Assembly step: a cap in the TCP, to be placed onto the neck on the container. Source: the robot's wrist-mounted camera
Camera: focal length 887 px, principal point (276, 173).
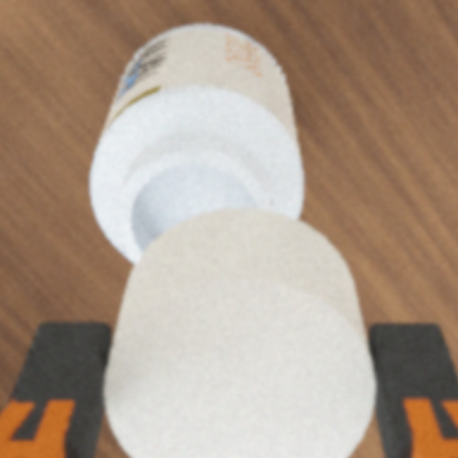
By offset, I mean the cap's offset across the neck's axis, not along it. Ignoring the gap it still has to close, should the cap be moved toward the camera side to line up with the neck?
No

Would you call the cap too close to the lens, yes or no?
Yes

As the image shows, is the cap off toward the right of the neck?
Yes

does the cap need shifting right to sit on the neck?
no

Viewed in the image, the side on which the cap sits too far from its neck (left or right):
Right

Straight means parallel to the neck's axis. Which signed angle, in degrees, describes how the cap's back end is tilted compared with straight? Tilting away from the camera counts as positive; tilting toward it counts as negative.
-2°

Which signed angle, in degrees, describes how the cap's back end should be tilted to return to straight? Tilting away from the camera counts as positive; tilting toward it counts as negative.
+2°

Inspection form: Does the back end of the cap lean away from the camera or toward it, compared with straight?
The back end leans 2° toward the camera.
